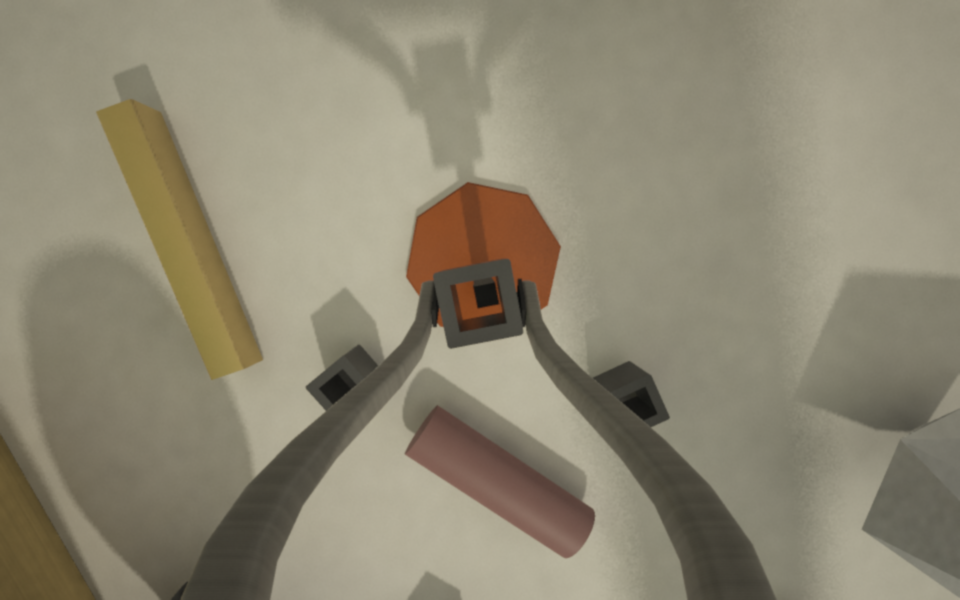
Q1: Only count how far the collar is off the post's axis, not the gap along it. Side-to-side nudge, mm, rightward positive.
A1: 2 mm

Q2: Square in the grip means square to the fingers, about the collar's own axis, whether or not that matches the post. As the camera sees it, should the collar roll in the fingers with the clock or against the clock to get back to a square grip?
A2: with the clock

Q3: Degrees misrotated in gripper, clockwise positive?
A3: -11°
